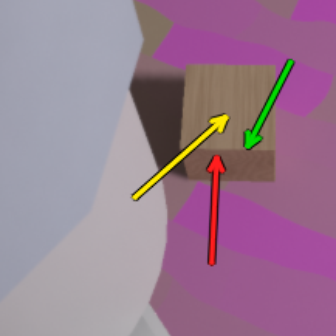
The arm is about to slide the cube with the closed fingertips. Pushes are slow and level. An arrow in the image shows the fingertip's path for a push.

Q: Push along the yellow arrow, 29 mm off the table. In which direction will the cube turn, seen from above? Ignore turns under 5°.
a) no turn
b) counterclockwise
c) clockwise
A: a
